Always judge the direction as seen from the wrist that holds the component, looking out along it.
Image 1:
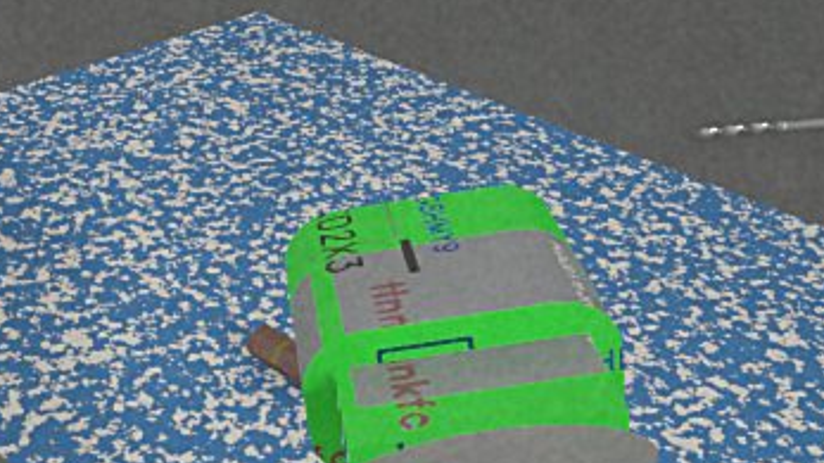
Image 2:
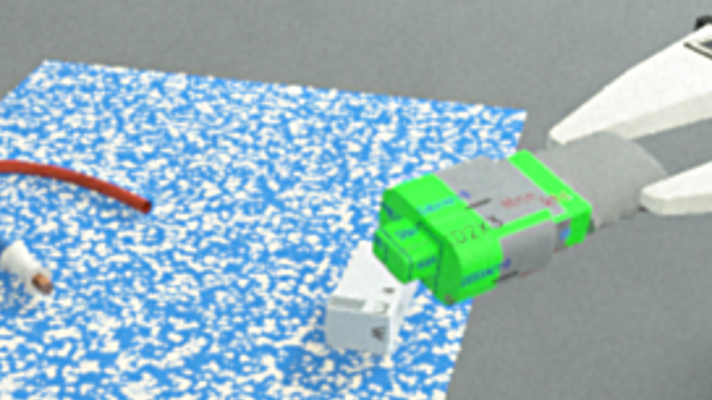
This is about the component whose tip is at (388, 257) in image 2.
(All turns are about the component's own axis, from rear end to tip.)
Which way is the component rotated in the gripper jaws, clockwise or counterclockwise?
counterclockwise
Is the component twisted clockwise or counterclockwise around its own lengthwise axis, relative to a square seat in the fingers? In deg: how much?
10° counterclockwise
